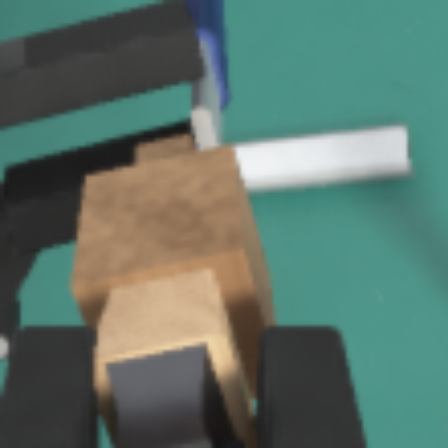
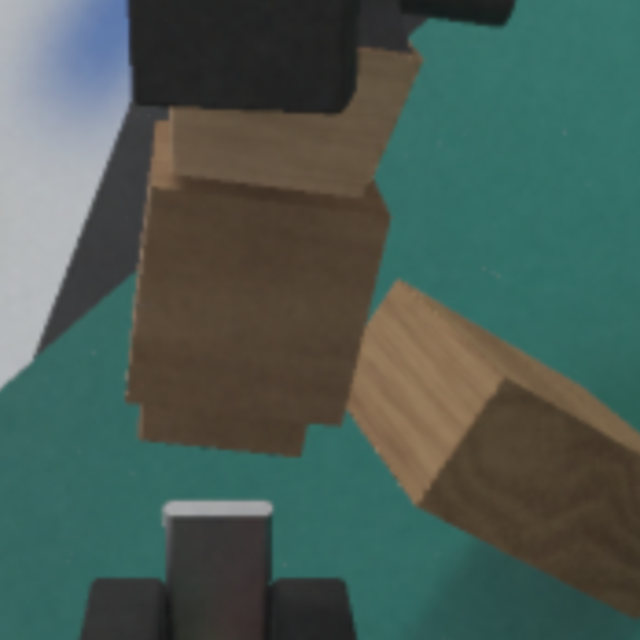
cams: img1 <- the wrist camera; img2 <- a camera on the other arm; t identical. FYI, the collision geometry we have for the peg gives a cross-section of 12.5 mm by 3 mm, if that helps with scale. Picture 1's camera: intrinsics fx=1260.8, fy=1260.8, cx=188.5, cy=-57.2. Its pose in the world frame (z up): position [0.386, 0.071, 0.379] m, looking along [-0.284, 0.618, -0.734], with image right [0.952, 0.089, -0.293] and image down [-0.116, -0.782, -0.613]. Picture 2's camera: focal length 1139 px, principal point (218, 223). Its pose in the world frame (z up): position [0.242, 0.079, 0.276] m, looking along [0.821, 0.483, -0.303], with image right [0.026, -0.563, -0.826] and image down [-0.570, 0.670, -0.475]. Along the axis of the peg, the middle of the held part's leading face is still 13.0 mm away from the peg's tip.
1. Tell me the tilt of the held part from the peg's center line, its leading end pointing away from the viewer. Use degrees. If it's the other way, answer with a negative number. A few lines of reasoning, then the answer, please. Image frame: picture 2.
If it were straight, the held part would be seen about 59° from end-on
It's seen about 58° from end-on
Its back end leans 59 - 58 = 1° toward the viewer, so its leading end points away from the viewer
=> 1
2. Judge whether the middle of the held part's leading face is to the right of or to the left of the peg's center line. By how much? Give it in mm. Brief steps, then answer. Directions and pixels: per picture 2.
Leading end at (218, 430), peg at (218, 508)
Gap along the axis ≈ 13.0 mm
Pushed straight on, it lands at (218, 530)
Its miss has a component of 0.5 px to the right
Scale that way ≈ 8.78 px/mm
Offset = 0.5 / 8.78 = 0.1 mm
=> 0.1 mm right
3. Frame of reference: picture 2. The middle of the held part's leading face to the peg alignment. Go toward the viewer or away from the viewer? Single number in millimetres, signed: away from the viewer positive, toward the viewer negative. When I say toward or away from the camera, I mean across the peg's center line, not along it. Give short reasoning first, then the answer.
Picture 2: leading end at (218, 430), peg at (218, 508)
Picture 1: leading end at (179, 190), peg at (207, 145)
Let g be the gap along the axis, d the offset away from picture 2's camera, and s the offset to the right in picture 2
s ≈ 0.1 mm
In picture 2 it looks 8.2 mm out along the axis: 0.82 g + 0.57 d = 8.2
In picture 1 it looks -4.1 mm across the axis (right is positive): 0.98 d + 0.19 s = -4.1
Solving: g = 12.9 mm, d = -4.2 mm
=> 4.2
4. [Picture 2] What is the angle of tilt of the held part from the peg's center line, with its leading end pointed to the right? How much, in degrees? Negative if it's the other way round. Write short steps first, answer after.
Leading end at (218, 430)
30 mm back along its center line: (263, 172)
If it were straight, that would be at (219, 167)
The difference has a component of 44.4 px to the right
At about 10.15 px/mm, that's 44.4 / 10.15 = 4.4 mm
Its back end leans asin(4.4 / 30) = 8° that way, so its leading end points to the left
=> -8
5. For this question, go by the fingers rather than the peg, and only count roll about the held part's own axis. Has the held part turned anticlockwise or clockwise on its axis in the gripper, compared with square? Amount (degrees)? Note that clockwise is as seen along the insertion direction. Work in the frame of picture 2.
15 degrees anticlockwise
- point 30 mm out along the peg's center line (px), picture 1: (209, 242)
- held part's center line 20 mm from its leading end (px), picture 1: (179, 281)
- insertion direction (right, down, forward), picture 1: [0.00, -0.26, 0.97]
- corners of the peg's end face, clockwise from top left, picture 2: (165, 501), (271, 501), (272, 516), (164, 516)
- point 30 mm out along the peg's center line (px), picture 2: (218, 271)
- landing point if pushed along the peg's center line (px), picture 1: (180, 151)
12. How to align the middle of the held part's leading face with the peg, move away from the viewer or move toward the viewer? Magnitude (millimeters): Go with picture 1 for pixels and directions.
1.0 mm toward
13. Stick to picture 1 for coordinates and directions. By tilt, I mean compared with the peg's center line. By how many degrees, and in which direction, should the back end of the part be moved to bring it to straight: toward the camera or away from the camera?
8°, toward the camera
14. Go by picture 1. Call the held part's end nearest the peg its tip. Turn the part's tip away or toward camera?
away
